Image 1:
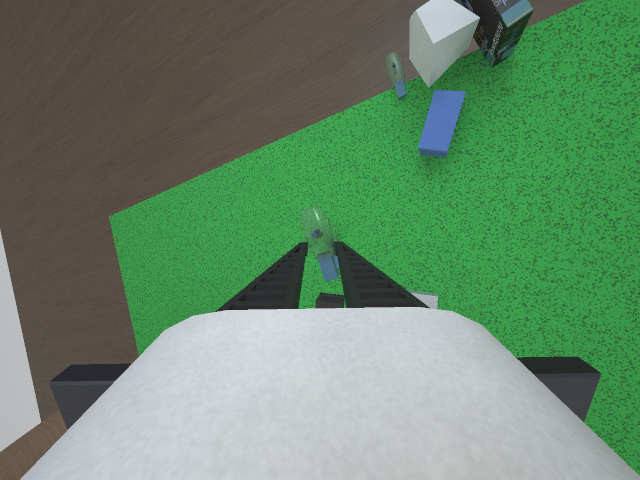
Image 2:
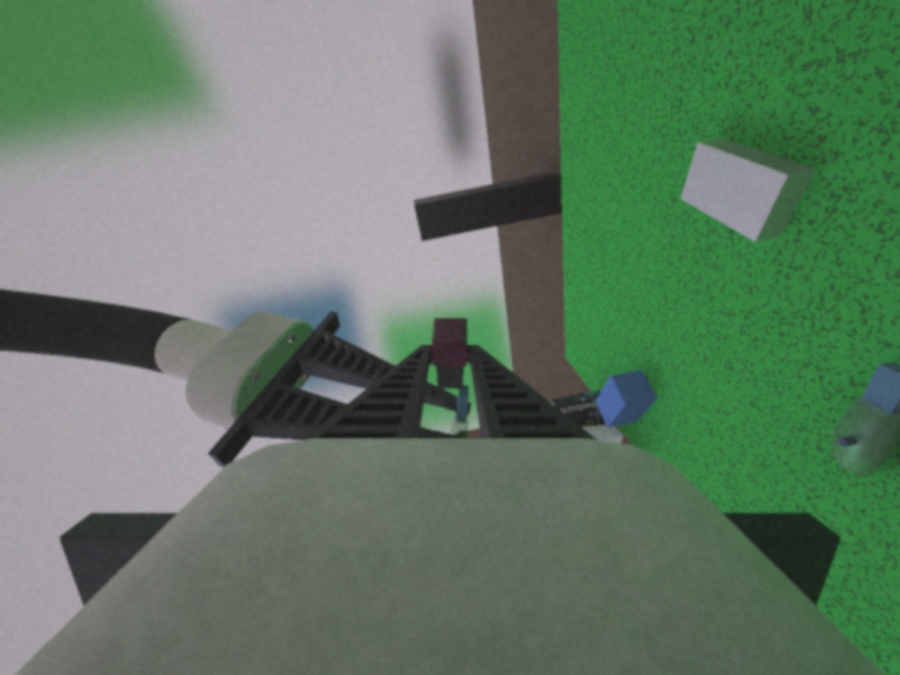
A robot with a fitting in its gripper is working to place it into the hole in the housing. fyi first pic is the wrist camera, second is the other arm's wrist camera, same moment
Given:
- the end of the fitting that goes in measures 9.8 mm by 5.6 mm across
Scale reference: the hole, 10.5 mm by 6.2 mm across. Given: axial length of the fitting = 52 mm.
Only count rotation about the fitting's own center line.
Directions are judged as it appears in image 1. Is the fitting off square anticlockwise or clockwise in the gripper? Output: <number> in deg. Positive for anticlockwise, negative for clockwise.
-13
